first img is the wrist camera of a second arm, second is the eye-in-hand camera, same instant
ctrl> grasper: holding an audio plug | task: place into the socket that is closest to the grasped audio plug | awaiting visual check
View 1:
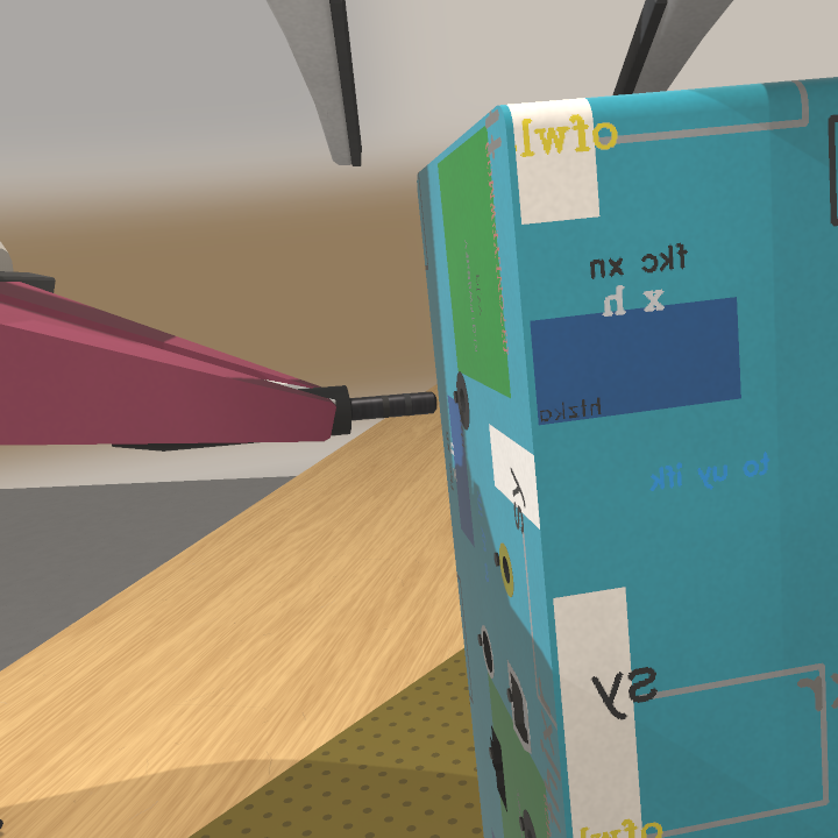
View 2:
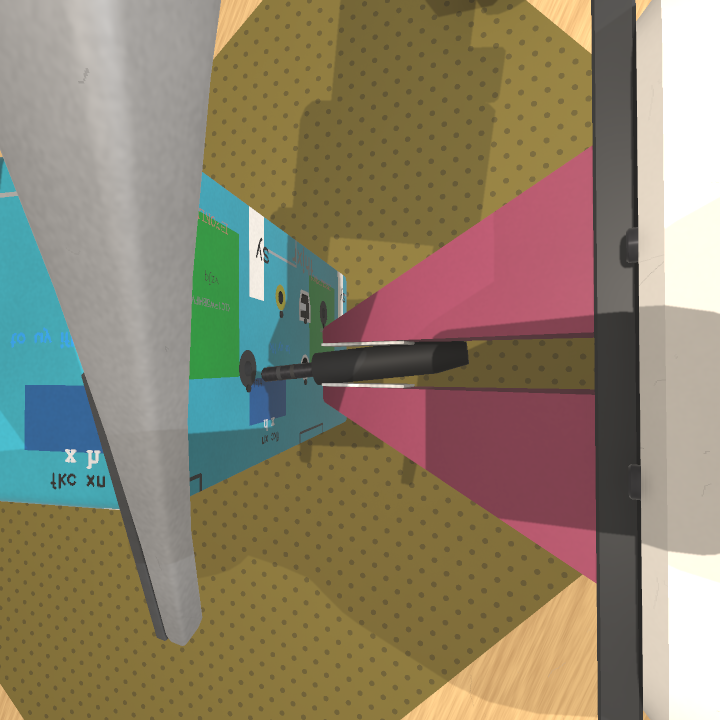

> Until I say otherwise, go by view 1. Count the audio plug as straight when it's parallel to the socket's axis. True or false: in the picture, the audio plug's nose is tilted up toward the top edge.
False
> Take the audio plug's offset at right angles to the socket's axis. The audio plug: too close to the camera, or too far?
Too far
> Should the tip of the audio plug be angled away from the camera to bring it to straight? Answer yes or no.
no
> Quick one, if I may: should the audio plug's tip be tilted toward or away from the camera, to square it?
Toward
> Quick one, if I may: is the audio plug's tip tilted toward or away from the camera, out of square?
Away
